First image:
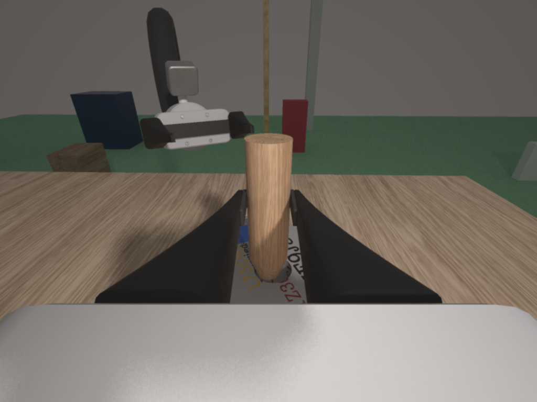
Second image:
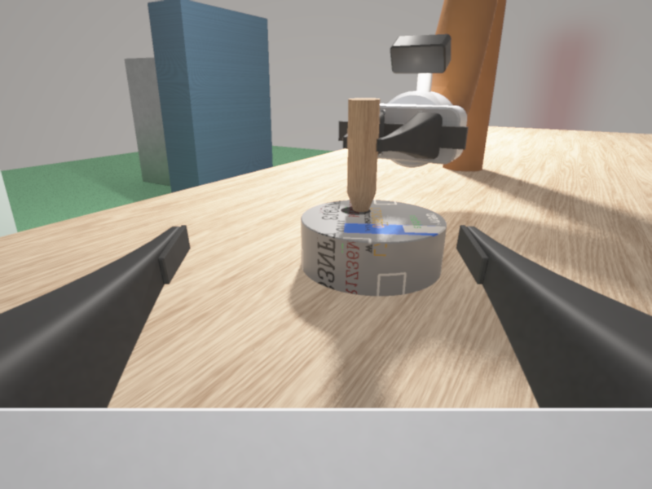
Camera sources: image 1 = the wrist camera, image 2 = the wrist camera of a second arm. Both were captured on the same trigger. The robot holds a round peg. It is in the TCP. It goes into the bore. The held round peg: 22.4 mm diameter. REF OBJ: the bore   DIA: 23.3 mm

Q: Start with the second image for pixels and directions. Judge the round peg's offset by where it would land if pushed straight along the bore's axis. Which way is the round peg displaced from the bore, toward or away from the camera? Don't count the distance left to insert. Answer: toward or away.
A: away
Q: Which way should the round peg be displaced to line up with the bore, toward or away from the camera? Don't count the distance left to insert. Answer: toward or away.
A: toward
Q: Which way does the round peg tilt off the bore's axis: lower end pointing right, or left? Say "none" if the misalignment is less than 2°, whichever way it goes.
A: none
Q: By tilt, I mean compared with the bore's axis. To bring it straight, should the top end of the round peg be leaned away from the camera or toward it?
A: Lean it 2 degrees away from the camera.
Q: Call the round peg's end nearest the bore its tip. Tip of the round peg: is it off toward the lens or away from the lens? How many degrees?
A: Away from the lens, 2°
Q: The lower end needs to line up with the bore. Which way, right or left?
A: Left
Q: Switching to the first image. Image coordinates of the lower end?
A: (268, 272)
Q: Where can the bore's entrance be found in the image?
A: (272, 268)
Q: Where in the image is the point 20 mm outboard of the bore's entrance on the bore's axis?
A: (273, 242)
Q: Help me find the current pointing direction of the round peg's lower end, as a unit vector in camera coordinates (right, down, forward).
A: [0.00, 0.90, 0.45]
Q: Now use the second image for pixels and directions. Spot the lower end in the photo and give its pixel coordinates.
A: (361, 209)
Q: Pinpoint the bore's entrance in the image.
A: (355, 210)
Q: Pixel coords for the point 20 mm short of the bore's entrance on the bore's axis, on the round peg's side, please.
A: (356, 185)
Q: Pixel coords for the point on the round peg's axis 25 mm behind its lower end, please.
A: (361, 177)
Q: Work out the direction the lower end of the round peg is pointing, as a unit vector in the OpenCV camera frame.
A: [0.01, 0.92, 0.38]
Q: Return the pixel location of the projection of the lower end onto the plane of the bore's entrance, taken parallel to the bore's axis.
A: (361, 209)
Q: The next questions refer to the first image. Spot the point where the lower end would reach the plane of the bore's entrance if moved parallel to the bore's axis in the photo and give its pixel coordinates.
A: (268, 273)
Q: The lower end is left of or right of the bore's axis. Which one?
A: Left
